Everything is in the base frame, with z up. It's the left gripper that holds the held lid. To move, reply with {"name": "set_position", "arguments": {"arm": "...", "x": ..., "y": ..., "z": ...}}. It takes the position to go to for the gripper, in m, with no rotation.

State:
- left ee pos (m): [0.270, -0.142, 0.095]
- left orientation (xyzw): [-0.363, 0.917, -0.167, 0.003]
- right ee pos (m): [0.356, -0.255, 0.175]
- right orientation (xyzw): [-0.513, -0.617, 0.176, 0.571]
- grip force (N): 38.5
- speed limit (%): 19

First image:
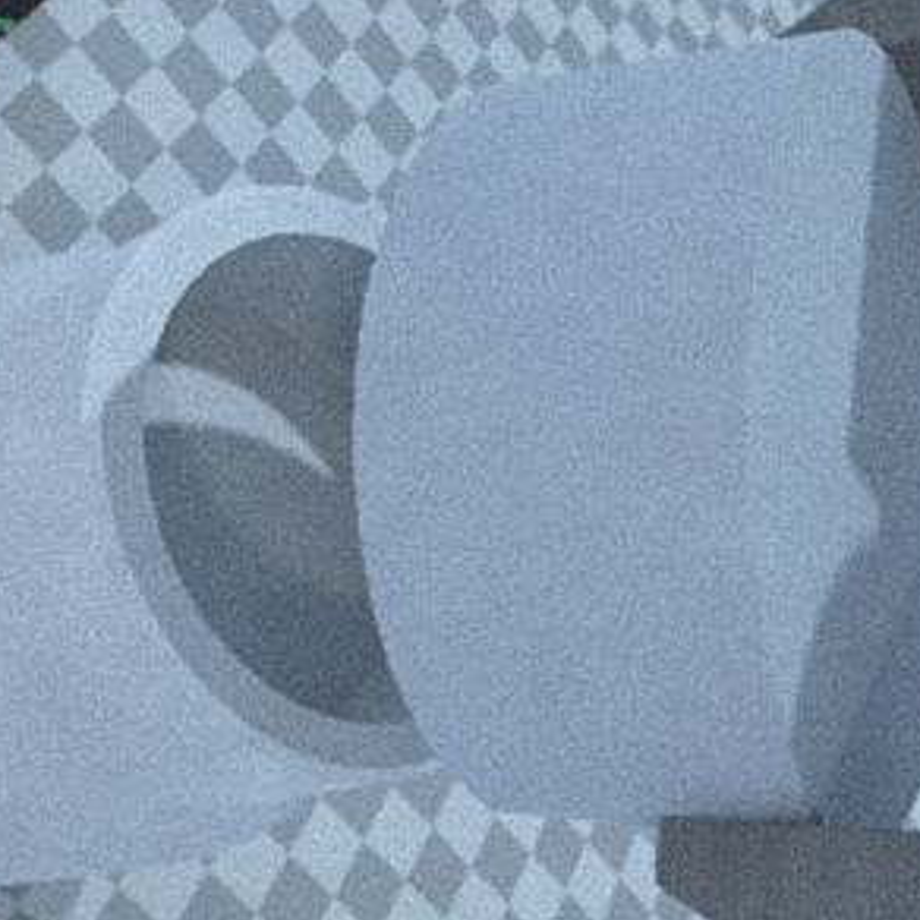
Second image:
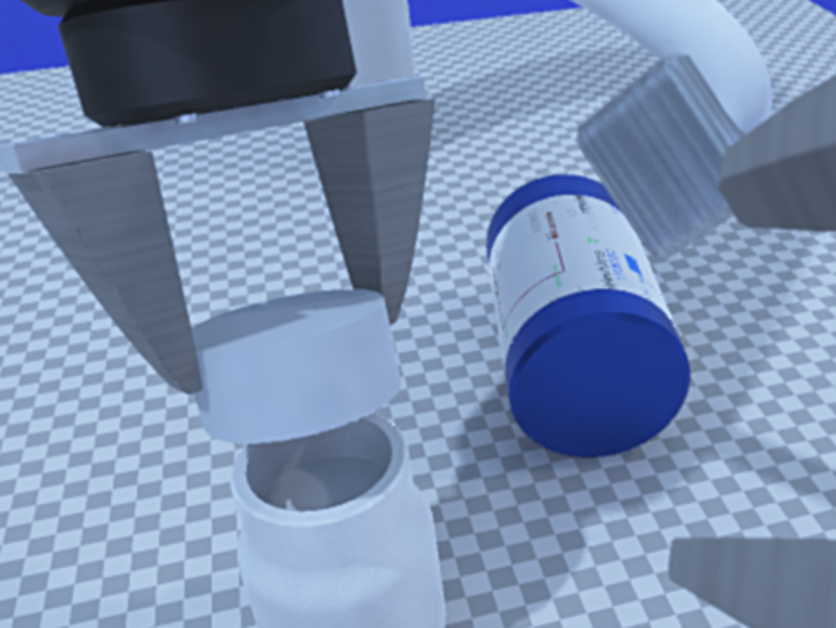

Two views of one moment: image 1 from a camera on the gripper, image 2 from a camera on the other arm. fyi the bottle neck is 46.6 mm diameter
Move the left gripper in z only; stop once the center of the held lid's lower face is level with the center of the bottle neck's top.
{"name": "set_position", "arguments": {"arm": "left", "x": 0.270, "y": -0.142, "z": 0.079}}
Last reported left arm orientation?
[-0.363, 0.917, -0.167, 0.003]
